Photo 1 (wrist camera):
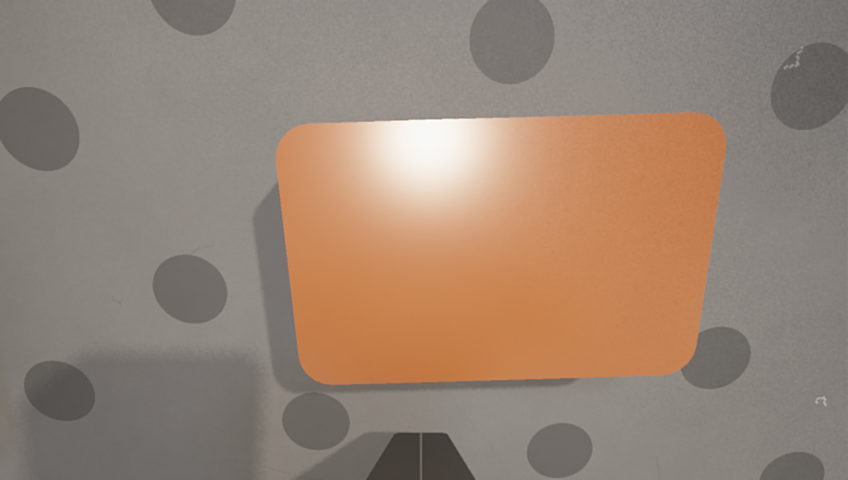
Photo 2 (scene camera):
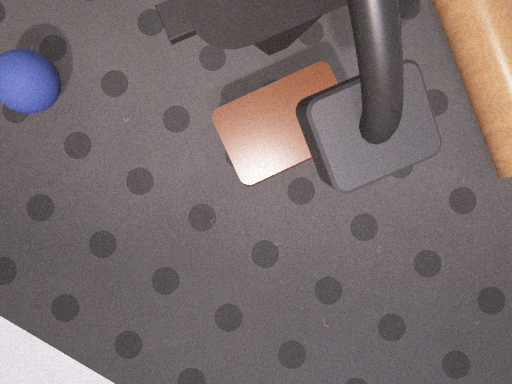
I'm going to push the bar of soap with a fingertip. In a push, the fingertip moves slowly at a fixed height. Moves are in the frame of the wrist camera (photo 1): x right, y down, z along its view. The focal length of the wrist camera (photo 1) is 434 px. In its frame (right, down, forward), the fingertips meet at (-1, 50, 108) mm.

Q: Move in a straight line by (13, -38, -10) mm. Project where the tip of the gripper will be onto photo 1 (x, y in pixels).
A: (479, 291)

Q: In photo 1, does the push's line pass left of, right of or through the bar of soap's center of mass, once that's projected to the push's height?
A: Through it

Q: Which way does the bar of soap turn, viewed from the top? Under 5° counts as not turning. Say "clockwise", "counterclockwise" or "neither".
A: neither

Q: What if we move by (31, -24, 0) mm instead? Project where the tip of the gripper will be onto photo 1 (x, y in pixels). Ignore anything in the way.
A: (545, 340)

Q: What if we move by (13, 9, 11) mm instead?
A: (468, 453)
